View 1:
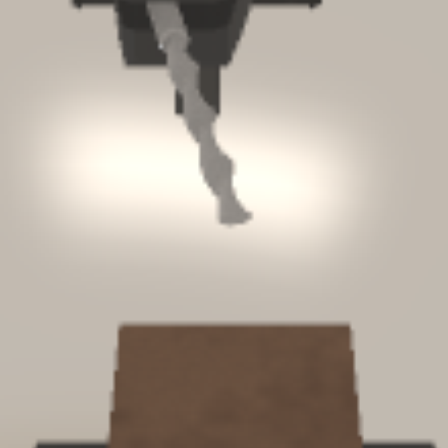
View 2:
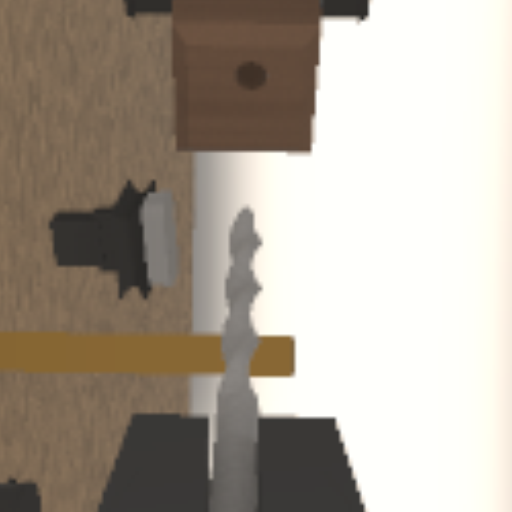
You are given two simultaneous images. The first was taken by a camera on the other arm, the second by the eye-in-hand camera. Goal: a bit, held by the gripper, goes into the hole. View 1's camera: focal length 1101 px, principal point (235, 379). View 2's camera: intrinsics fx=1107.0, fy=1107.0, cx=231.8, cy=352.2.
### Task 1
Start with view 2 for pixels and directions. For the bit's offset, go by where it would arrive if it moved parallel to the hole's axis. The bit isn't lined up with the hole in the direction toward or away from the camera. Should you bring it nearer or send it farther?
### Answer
Nearer

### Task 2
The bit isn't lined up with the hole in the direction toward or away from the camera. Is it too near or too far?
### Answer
Too far

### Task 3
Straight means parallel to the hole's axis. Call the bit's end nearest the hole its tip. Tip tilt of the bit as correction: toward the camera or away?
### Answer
As correction, the tip should be tilted 13° toward the camera.
